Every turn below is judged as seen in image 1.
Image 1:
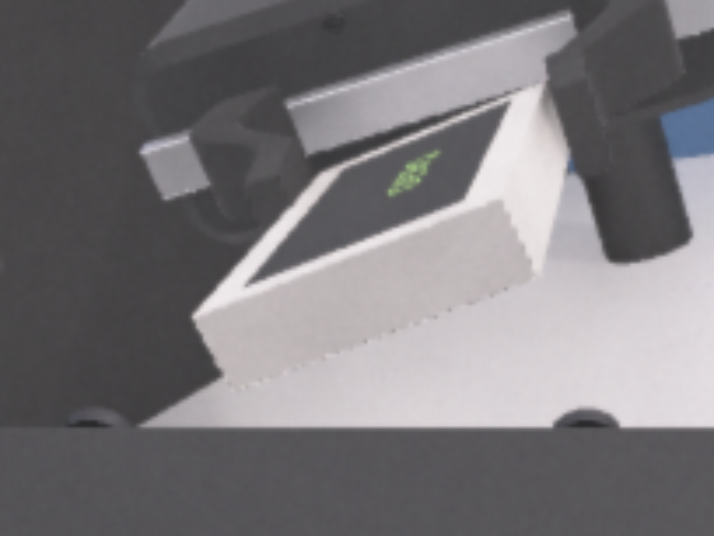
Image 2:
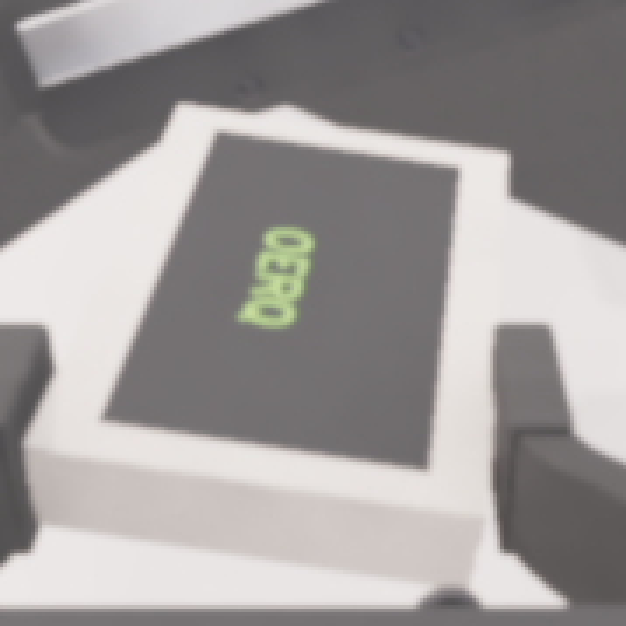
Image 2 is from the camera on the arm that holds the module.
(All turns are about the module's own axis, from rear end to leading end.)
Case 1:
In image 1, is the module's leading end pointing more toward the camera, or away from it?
toward
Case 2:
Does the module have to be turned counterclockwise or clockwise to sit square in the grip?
clockwise
